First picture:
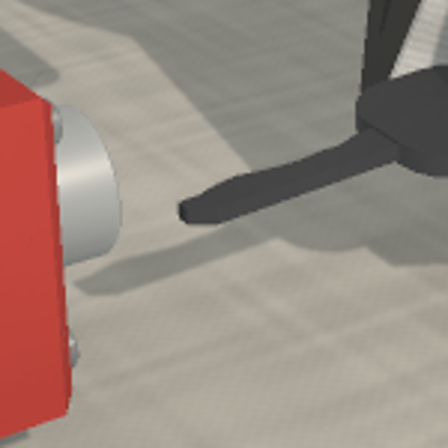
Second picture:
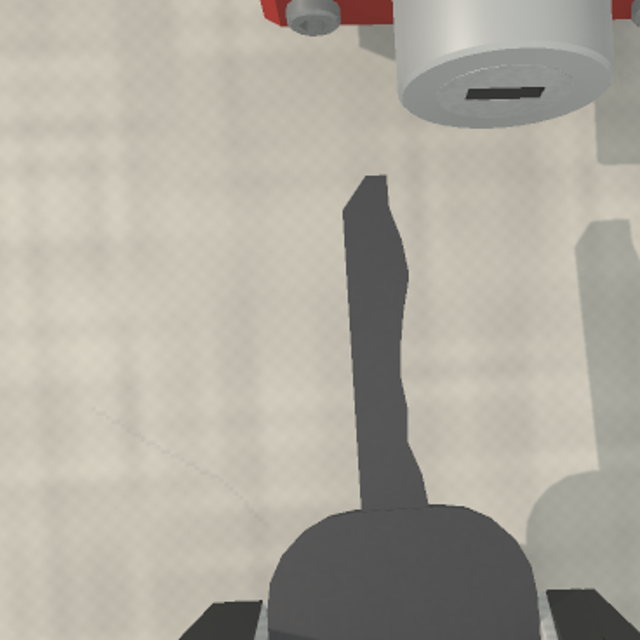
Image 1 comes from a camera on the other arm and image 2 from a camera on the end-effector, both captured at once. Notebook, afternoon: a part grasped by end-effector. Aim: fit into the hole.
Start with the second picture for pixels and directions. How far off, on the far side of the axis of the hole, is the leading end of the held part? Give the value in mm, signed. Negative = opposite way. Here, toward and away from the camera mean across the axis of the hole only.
0.5

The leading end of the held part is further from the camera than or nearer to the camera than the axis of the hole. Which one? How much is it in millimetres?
0.5 mm further

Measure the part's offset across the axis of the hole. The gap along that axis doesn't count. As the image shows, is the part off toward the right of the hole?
No

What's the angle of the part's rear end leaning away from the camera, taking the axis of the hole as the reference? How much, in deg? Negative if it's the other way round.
-3

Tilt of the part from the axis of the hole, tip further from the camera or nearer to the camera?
Further

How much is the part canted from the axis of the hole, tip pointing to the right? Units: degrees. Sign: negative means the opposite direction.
-1
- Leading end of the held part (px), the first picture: (182, 213)
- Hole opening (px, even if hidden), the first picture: (84, 179)
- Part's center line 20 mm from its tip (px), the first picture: (318, 166)
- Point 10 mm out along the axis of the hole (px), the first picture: (155, 159)
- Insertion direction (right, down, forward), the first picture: [-0.80, 0.23, -0.55]
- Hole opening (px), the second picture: (504, 93)
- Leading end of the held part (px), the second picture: (376, 179)
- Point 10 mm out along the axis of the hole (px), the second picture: (510, 204)
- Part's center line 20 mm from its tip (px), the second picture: (390, 395)
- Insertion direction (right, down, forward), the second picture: [-0.06, -1.00, -0.03]
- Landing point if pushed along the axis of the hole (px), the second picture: (372, 104)
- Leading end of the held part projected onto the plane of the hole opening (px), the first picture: (132, 228)

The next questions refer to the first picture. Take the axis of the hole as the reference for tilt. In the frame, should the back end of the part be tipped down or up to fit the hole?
down

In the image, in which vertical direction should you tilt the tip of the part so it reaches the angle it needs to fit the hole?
Up
